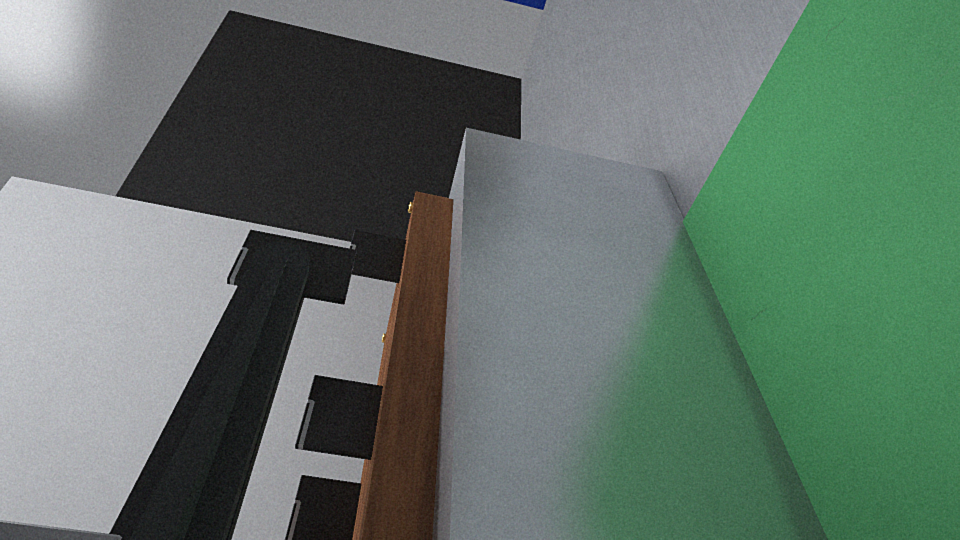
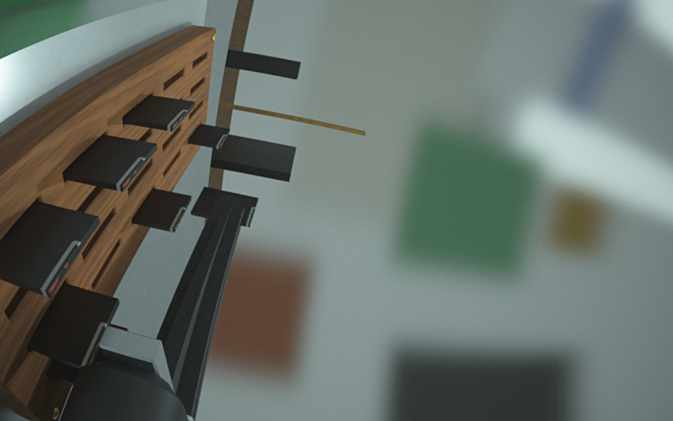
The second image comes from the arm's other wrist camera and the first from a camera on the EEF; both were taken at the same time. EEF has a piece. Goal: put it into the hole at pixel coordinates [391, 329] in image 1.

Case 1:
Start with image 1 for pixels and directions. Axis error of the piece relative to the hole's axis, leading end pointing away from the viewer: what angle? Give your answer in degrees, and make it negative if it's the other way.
0.9
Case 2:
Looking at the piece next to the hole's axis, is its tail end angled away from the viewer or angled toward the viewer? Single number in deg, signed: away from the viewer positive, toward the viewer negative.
-0.9
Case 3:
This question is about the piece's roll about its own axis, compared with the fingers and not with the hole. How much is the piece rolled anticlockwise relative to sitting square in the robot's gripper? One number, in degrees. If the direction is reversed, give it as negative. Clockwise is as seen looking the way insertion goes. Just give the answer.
0.0
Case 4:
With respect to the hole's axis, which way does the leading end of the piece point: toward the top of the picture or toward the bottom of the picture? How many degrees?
Up, 0.1°
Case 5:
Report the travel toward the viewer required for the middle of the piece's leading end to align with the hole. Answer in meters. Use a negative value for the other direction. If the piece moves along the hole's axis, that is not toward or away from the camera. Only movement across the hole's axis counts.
-0.0134
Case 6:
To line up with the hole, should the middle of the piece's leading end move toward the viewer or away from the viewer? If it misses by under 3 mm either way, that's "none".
Away
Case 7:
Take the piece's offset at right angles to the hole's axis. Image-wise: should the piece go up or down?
Down
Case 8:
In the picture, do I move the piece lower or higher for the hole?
Move it lower in the picture.
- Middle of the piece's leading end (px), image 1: [351, 276]
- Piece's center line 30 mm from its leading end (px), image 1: [246, 256]
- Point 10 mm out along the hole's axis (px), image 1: [360, 323]
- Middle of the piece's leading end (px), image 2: [197, 199]
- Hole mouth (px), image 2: [172, 163]
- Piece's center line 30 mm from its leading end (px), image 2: [250, 211]
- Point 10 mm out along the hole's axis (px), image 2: [190, 166]
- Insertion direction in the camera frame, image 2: [-0.97, -0.19, -0.14]
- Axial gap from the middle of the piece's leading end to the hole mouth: 0.0149 m
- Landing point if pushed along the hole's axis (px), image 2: [172, 194]
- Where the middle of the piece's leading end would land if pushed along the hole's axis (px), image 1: [401, 285]
